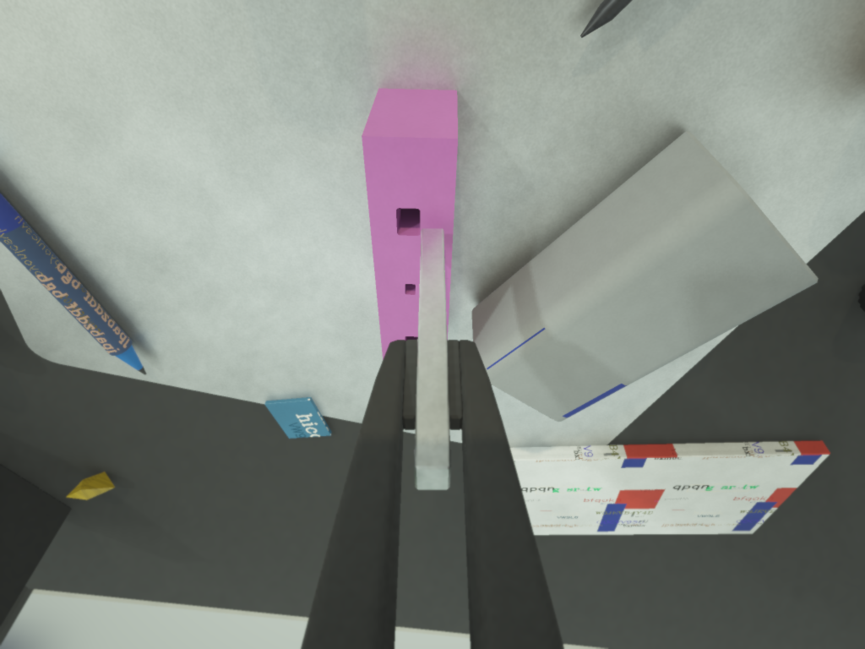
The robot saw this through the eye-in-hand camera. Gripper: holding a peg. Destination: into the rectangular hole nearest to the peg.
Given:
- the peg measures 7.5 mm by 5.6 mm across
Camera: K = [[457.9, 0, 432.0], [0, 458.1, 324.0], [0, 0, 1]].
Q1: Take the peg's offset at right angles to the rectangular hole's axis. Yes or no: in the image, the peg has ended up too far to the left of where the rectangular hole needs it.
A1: No
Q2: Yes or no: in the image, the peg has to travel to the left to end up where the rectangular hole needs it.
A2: Yes
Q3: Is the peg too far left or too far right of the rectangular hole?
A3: right
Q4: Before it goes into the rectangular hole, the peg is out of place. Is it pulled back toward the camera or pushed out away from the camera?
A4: Pushed out
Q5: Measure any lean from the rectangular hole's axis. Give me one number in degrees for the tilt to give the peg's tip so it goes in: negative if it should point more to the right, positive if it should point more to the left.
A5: -2°
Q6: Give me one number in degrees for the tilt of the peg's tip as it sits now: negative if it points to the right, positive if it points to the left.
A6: +2°
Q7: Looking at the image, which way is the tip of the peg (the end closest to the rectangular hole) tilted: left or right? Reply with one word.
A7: left
